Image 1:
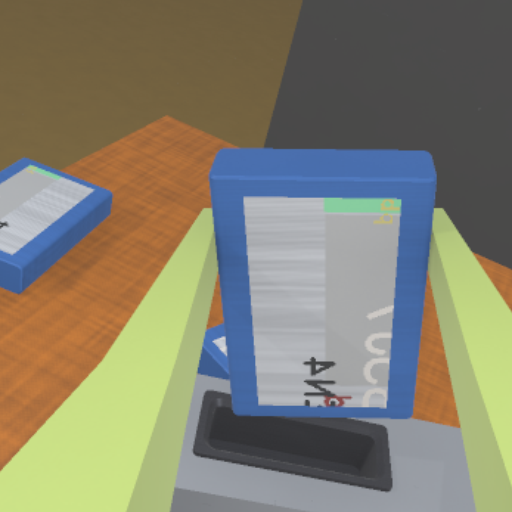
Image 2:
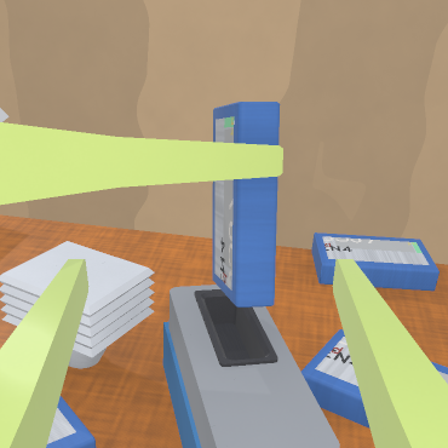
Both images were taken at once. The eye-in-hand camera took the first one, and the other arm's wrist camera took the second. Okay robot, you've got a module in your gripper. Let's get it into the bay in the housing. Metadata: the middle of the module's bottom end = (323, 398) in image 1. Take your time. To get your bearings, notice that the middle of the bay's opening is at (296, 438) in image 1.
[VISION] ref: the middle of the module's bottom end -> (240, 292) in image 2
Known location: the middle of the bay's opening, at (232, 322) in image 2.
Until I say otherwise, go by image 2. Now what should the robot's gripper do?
Swing the module's upper end 4 degrees right and 16 degrees towards the camera, pivoting on its lower end. Shift the module 2.4 mm left and 2.8 mm away from the camera. Then slide it straight in.
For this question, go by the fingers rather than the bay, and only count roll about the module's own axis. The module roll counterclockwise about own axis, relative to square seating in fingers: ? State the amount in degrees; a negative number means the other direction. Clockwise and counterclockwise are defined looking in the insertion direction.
-2
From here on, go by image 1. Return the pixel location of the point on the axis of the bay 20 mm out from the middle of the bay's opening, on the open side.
(314, 393)
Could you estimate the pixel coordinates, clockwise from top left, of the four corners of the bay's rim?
(216, 400), (376, 433), (379, 476), (208, 443)
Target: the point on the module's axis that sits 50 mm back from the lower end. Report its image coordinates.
(323, 258)
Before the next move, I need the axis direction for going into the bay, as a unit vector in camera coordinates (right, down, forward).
[-0.28, 0.80, 0.53]
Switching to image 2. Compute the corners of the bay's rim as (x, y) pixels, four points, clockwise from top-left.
(203, 294), (236, 292), (267, 354), (228, 358)
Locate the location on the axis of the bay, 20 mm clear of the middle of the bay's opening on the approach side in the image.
(236, 283)
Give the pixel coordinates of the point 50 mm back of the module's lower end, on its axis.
(242, 173)
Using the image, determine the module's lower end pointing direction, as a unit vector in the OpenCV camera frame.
[0.00, 0.97, 0.23]
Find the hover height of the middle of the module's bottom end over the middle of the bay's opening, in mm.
17.4 mm
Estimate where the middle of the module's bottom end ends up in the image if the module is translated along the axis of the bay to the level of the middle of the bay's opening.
(237, 326)
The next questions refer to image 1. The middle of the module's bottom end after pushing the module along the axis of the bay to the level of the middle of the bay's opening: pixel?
(307, 436)
